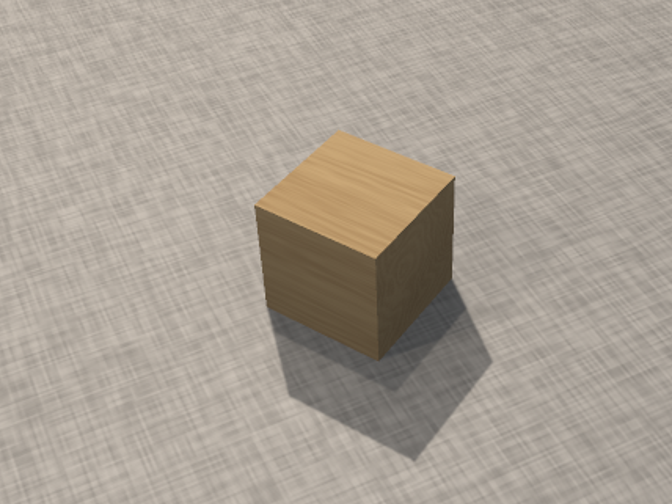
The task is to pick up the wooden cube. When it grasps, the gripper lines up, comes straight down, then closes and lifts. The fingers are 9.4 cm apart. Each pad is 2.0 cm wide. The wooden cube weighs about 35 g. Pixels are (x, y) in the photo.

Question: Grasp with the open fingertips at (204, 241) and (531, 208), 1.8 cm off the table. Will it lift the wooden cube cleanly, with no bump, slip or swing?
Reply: Yes.
